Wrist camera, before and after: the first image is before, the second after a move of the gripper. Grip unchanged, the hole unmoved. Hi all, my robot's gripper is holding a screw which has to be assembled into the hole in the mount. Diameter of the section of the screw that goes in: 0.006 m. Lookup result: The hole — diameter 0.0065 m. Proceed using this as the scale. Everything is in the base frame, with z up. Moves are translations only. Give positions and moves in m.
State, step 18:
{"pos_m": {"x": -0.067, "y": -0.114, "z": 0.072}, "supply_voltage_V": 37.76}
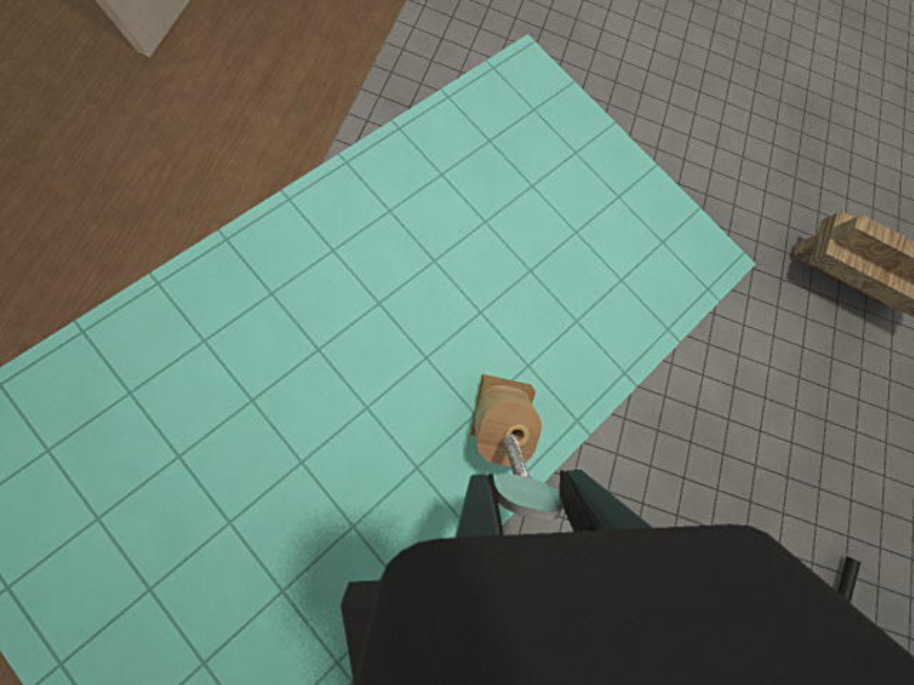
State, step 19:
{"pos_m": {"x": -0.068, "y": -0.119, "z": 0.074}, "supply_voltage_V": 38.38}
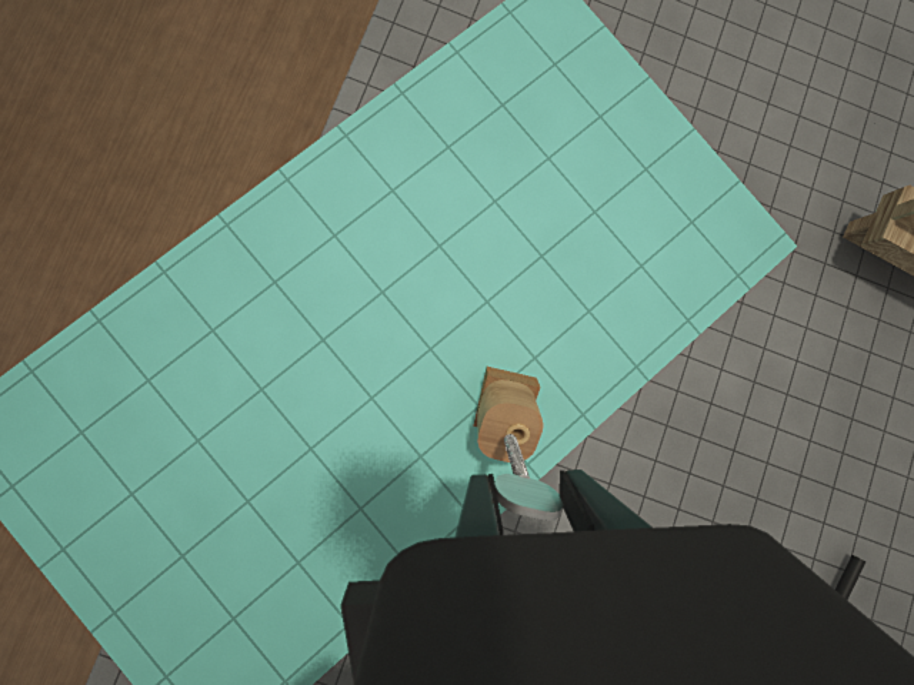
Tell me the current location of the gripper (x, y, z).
{"x": -0.068, "y": -0.119, "z": 0.074}

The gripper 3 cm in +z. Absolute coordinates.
{"x": -0.068, "y": -0.119, "z": 0.104}

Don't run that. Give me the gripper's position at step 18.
{"x": -0.067, "y": -0.114, "z": 0.072}
